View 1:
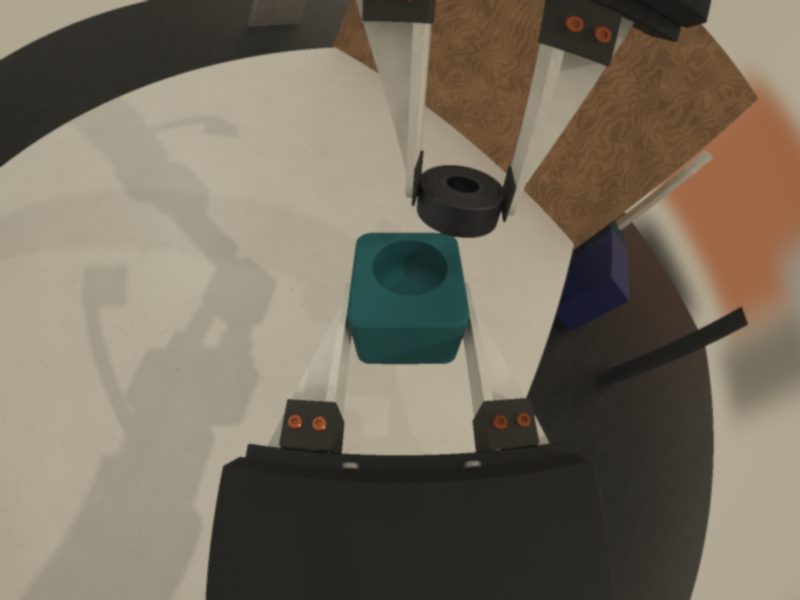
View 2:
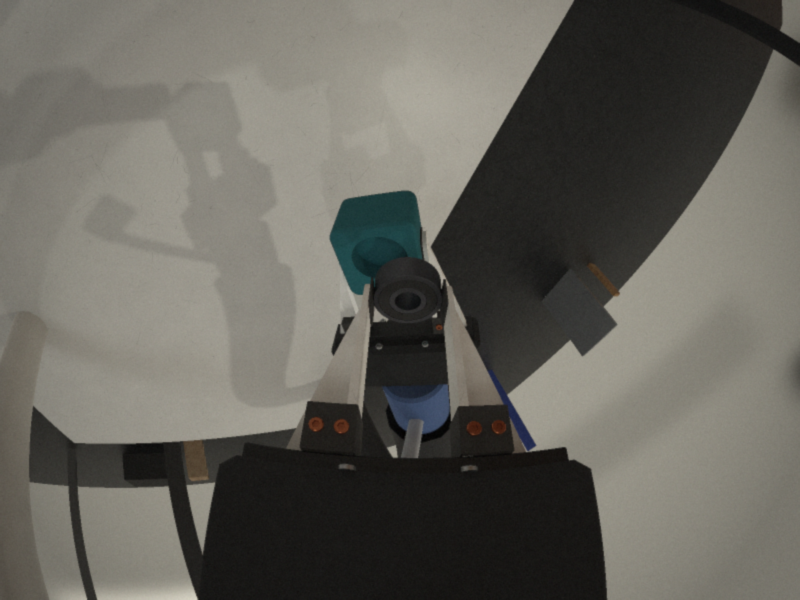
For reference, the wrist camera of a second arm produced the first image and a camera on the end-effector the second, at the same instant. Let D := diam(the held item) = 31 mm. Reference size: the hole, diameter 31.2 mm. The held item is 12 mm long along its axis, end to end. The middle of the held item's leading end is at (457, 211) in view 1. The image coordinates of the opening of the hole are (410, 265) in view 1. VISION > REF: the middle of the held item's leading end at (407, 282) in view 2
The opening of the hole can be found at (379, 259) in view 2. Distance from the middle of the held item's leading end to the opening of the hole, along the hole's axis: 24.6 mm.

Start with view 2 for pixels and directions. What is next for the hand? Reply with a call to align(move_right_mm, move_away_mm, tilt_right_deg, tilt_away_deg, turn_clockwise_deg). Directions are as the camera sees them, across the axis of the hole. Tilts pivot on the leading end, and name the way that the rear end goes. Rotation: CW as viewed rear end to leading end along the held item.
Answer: align(-15.3, 9.4, -2, 3, 0)
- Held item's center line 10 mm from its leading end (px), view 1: (462, 189)
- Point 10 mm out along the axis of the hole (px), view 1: (410, 248)
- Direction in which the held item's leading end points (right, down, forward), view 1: [-0.04, 0.63, 0.78]
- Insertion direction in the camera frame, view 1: [0.00, 0.59, 0.80]
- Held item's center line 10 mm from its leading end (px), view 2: (407, 298)
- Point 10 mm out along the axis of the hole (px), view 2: (377, 272)
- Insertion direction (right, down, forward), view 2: [0.05, -0.76, 0.65]
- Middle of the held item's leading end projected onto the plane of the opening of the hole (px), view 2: (409, 249)
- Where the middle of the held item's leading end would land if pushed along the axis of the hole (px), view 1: (450, 257)
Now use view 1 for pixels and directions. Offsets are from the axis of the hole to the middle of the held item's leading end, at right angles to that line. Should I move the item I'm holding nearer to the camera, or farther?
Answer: I should move it nearer.
